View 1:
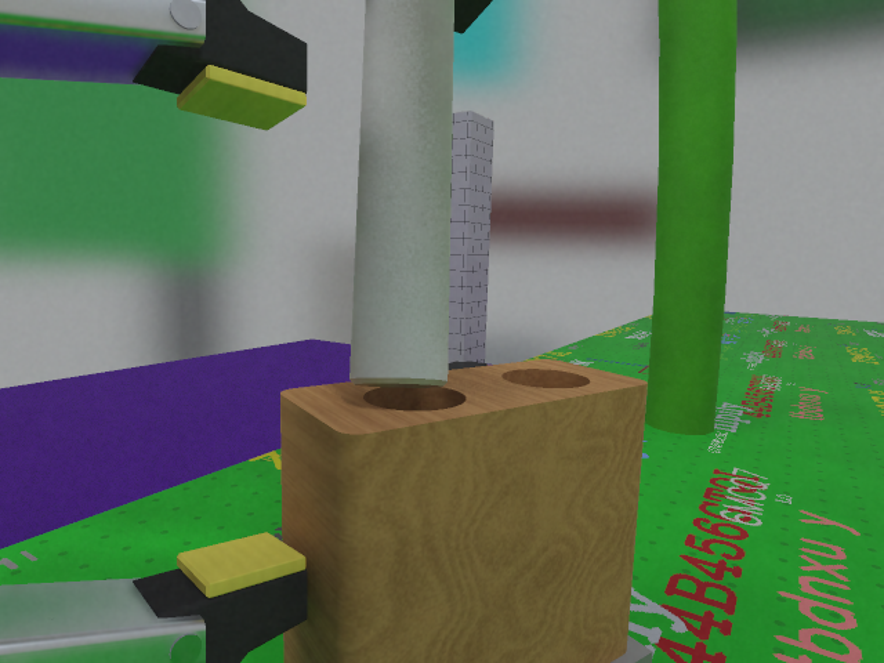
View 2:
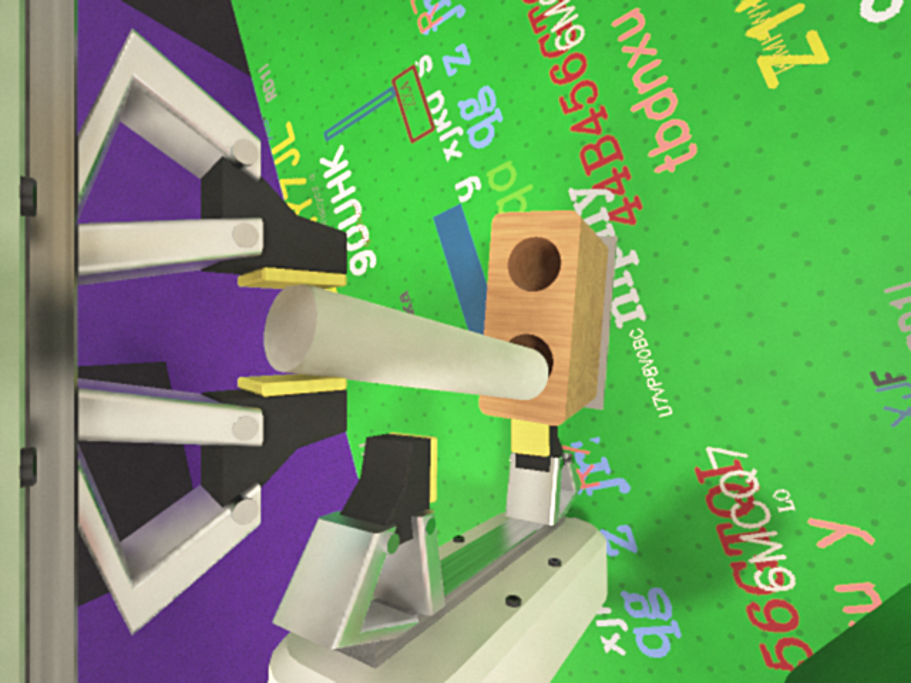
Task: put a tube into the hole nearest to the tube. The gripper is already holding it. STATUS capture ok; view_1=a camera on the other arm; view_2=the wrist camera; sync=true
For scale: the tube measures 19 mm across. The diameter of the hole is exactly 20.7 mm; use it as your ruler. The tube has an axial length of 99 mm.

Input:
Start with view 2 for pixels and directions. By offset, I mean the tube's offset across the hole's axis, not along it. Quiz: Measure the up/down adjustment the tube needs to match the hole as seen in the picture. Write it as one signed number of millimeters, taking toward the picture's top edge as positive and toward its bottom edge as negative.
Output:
+4.7 mm
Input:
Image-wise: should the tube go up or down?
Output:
Up
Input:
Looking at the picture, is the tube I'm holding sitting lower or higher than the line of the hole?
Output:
lower
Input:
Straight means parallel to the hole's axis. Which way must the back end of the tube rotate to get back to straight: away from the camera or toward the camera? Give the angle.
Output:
Toward the camera, 10.2°
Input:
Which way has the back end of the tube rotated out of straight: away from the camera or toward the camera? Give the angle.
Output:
Away from the camera, 10.2°
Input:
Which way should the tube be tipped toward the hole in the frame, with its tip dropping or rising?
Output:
rising
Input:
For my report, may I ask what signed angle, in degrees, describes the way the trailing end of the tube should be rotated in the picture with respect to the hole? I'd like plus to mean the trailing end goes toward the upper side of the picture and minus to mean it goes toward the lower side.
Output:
-12.6°
